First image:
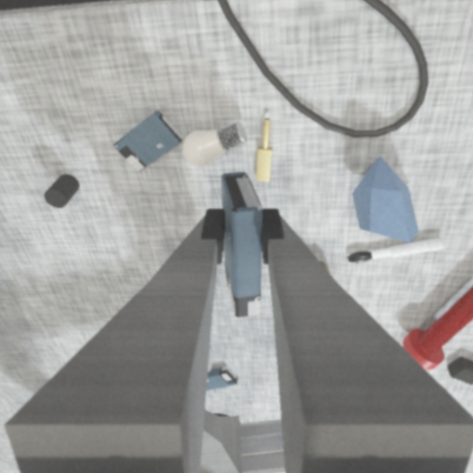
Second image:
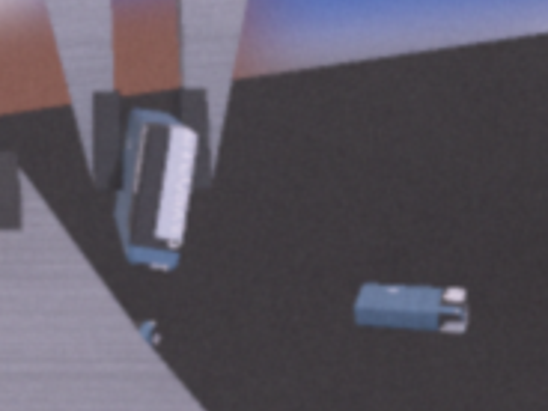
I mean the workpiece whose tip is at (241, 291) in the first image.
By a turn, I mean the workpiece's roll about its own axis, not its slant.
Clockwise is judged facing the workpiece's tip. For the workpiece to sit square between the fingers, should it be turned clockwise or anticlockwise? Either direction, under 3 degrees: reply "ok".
Anticlockwise
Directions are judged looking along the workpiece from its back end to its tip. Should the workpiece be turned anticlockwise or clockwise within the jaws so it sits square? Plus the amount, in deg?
Clockwise, 10 degrees
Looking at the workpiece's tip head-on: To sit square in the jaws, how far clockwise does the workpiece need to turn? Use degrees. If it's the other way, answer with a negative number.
-10
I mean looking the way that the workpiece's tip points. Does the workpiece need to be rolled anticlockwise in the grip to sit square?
No
